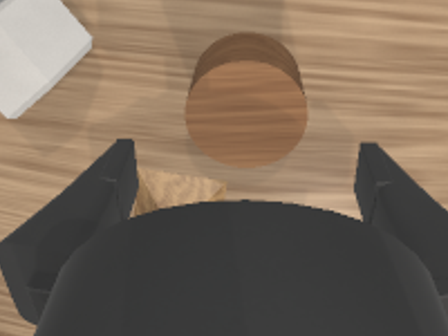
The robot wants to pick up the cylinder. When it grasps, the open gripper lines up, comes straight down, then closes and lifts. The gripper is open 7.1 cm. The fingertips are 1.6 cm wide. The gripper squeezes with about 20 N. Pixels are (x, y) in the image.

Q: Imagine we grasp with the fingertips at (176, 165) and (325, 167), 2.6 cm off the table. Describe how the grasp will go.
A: A finger catches its edge, and pushes it aside.
